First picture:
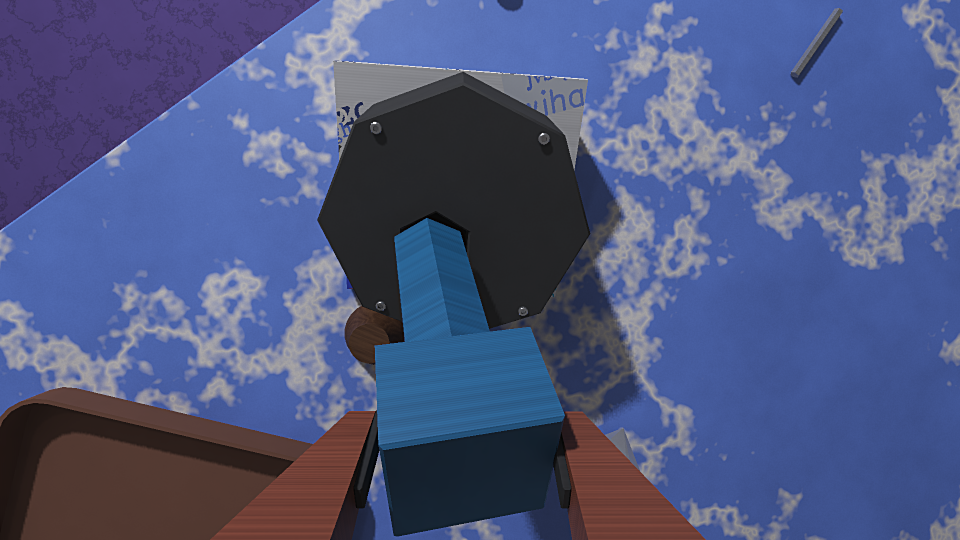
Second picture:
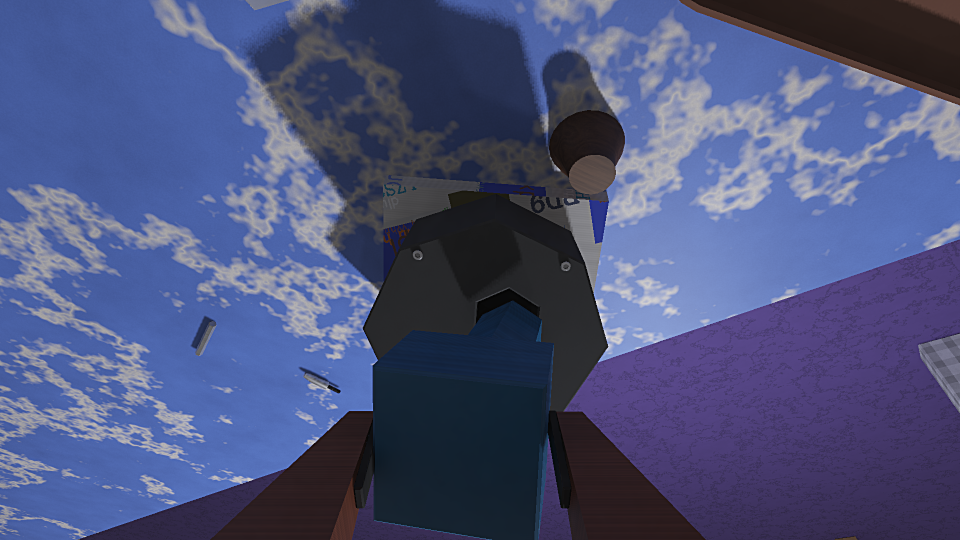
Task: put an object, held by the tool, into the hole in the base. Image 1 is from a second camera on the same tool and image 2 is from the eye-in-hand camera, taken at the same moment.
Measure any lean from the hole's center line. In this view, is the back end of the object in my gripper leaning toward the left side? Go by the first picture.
No

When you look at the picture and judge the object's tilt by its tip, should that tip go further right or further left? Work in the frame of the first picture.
The tip should go further right.

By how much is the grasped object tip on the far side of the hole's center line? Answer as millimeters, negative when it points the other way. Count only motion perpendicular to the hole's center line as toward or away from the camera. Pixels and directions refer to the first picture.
-2.7

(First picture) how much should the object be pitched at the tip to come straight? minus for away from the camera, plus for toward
-10°

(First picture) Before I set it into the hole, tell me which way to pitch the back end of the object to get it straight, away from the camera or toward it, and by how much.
Toward the camera by 10°

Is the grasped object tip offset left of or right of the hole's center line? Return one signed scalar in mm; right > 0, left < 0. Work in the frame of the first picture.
-3.3

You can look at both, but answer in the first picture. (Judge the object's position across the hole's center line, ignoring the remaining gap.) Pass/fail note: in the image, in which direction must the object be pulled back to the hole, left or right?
Right

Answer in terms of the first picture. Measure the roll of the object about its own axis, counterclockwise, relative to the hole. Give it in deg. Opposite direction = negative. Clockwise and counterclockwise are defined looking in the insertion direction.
3

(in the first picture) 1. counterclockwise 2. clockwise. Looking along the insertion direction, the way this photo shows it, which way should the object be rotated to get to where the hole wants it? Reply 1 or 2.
2
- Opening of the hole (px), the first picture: [434, 248]
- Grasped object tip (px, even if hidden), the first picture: [427, 248]
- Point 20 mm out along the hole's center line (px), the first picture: [432, 266]
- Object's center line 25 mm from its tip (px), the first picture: [434, 281]
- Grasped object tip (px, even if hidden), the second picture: [511, 332]
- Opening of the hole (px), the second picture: [506, 320]
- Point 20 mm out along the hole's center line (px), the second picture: [506, 340]
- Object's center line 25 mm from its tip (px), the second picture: [504, 349]
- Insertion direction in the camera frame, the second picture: [0.03, -0.37, 0.93]
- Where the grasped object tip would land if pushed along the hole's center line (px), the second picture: [511, 326]
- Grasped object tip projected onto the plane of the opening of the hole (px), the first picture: [428, 242]

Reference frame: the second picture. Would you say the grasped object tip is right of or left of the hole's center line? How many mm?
Right, 2.6 mm

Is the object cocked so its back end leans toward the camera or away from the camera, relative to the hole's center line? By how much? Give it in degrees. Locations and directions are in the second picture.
Toward, 12°

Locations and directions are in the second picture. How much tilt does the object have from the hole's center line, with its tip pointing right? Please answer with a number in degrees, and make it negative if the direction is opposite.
9

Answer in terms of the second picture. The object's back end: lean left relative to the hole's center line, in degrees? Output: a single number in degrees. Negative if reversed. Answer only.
9
